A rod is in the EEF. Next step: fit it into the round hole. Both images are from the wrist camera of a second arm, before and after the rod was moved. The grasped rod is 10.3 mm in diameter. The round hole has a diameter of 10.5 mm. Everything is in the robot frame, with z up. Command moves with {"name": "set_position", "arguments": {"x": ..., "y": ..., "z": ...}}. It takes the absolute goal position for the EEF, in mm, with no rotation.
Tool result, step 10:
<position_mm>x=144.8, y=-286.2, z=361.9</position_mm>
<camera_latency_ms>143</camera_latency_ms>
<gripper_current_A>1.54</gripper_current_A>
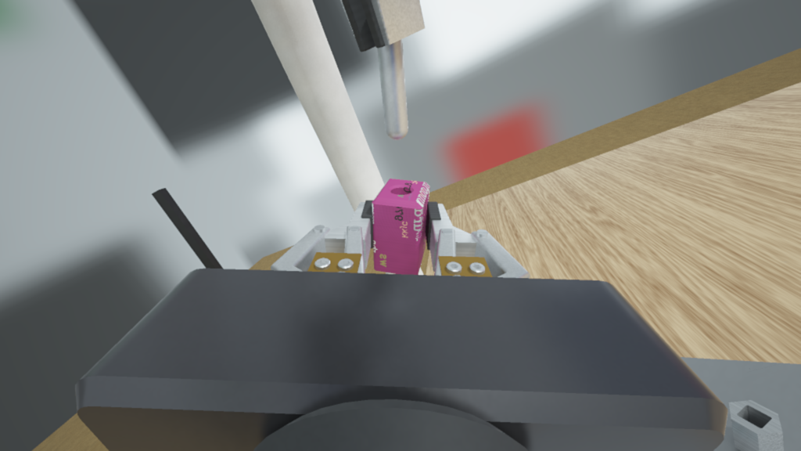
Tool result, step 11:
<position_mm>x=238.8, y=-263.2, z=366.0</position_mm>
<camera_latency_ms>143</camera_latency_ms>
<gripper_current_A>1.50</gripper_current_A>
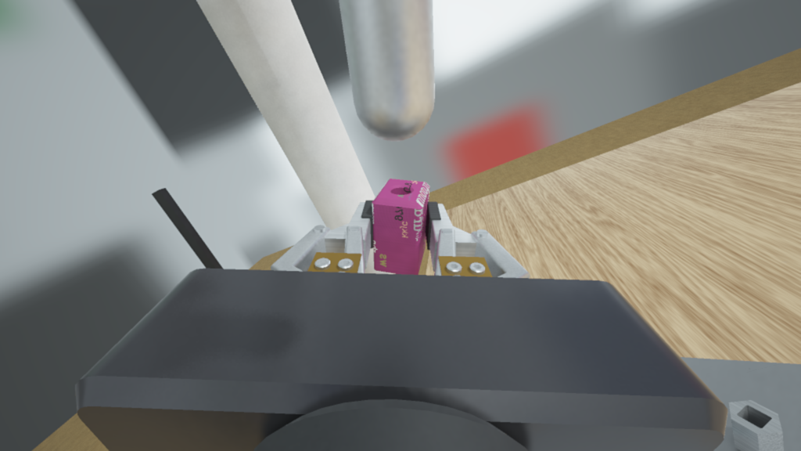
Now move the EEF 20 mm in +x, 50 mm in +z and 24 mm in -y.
{"name": "set_position", "arguments": {"x": 258.8, "y": -287.2, "z": 416.0}}
